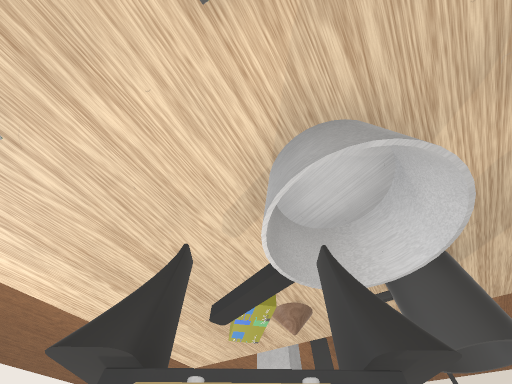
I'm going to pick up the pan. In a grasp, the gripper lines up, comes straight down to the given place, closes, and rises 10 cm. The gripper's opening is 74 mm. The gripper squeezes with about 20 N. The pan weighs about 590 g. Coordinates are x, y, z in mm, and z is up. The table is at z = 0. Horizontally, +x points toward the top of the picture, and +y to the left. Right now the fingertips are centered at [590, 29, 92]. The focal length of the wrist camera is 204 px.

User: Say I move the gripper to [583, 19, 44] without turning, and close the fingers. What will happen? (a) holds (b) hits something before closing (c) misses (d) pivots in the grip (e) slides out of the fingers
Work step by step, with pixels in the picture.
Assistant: Open fingertips: [222, 210] and [315, 211]
Their height above the table: 44 mm
Way in: clear.
The fingers overlap it by 25 mm from their tips.
Width at the pads: 6 mm
Once gripped, the pads press on it head-on.
Weight: about 590 g
Center of mass: [333, 204], 61 mm horizontally from the middle of where it's gripped
The pads can hold that.
Answer: a

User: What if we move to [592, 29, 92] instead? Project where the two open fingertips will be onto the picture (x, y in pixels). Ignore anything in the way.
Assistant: [190, 251] and [319, 253]

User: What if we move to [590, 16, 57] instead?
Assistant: [223, 213] and [325, 214]

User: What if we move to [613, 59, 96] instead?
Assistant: [122, 229] and [269, 231]

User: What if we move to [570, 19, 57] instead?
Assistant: [220, 233] and [315, 234]

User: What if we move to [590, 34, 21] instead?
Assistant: [207, 187] and [293, 188]

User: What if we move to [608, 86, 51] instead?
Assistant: [121, 188] and [227, 189]

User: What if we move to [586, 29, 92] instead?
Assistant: [192, 258] and [317, 259]
